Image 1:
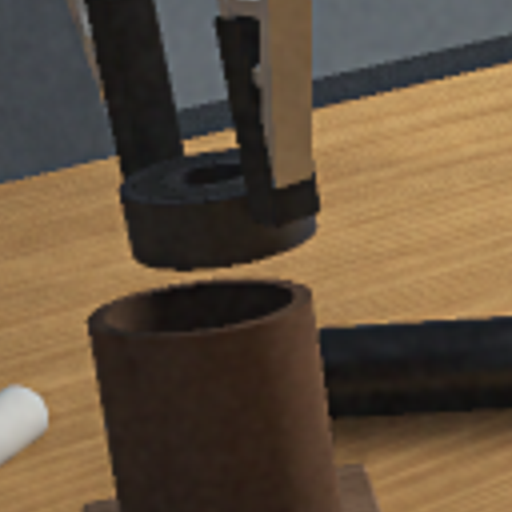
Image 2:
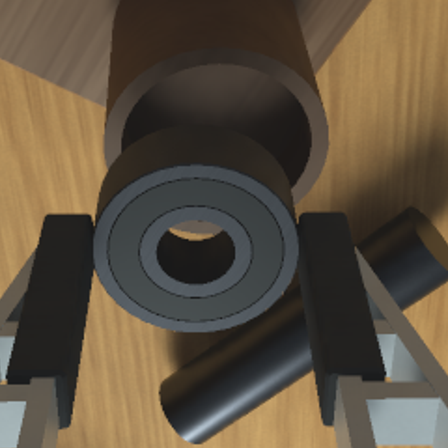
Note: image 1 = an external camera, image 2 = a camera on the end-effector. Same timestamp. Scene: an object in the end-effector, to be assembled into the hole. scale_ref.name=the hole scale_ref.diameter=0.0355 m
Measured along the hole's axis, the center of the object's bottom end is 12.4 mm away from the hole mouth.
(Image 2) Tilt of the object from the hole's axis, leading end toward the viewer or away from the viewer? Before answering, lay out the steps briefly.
If it were straight, the object would be seen about 38° from end-on
It's seen about 34° from end-on
Its rear end leans 38 - 34 = 4° toward the viewer, so its leading end points away from the viewer
Answer: away
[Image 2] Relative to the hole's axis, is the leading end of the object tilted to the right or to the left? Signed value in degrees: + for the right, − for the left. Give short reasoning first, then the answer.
Leading end at [195, 209]
10 mm back along its center line: [195, 243]
If it were straight, that would be at [197, 246]
The difference has a component of 1.8 px to the left
At about 5.94 px/mm, that's 1.8 / 5.94 = 0.3 mm
Its rear end leans asin(0.3 / 10) = 2° that way, so its leading end points to the right
Answer: 2
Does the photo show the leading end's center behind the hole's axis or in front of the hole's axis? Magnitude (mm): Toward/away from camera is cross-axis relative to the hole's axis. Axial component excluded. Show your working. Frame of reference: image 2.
Image 2: leading end at [195, 209], hole at [216, 147]
Image 1: leading end at [225, 240], hole at [200, 306]
Let g be the gap along the axis, d the offset away from image 2's camera, and s the offset to the right in image 2
s ≈ -4.7 mm
In image 2 it looks 10.6 mm out along the axis: 0.57 g + 0.82 d + 0.02 s = 10.6
In image 1 it looks 11.7 mm out along the axis: 0.97 g + 0.14 d + 0.2 s = 11.7
Solving: g = 12.4 mm, d = 4.4 mm
Answer: behind, 4.4 mm
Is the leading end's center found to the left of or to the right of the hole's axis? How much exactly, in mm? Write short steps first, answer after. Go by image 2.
Leading end at [195, 209], hole at [216, 147]
Gap along the axis ≈ 12.4 mm
Pushed straight in, it lands at [193, 168]
Its miss has a component of 25.2 px to the left
Scale that way ≈ 5.34 px/mm
Offset = 25.2 / 5.34 = 4.7 mm
Answer: left, 4.7 mm
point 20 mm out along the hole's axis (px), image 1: [184, 203]
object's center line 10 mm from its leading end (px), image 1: [215, 188]
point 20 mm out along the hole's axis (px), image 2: [223, 214]
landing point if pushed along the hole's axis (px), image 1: [234, 303]
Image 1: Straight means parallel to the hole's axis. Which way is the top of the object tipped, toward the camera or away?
toward
